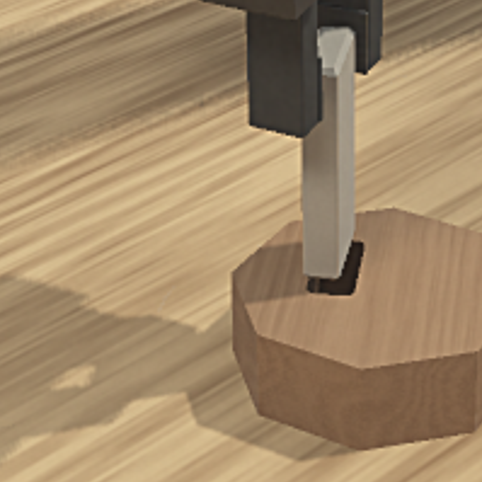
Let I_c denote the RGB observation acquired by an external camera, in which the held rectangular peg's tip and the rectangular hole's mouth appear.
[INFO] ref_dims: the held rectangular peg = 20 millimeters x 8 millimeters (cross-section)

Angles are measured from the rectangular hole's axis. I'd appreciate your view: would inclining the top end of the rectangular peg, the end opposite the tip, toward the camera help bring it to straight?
No
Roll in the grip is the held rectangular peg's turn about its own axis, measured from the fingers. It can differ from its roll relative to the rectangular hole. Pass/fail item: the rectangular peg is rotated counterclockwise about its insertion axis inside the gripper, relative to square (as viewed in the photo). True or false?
True
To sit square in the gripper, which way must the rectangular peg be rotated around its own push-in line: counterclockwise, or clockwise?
It must be rotated clockwise, by 15 degrees.
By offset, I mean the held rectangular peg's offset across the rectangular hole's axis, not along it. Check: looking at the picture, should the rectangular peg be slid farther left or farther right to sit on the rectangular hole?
Farther right
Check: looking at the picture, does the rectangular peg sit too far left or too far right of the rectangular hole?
Too far left
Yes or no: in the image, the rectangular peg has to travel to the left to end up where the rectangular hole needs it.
No
